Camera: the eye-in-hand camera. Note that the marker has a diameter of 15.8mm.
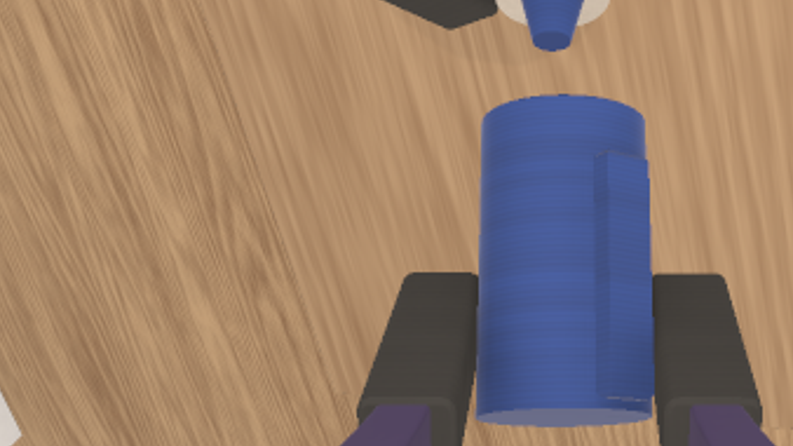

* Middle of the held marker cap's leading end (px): (563, 122)
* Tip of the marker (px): (551, 41)
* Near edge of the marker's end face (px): (551, 31)
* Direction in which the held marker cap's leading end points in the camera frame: [-0.01, -0.95, 0.32]
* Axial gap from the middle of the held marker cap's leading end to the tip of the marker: 10 mm
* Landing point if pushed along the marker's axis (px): (564, 48)

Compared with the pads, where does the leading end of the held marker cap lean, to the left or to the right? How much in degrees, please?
Left, 1 deg

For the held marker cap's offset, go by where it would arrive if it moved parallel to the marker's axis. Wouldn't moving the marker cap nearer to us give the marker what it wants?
Yes

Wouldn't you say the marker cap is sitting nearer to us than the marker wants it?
No

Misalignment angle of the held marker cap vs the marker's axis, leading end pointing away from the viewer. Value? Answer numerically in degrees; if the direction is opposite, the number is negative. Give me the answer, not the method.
-8

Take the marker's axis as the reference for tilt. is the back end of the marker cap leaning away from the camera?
yes
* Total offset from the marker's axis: 2 mm
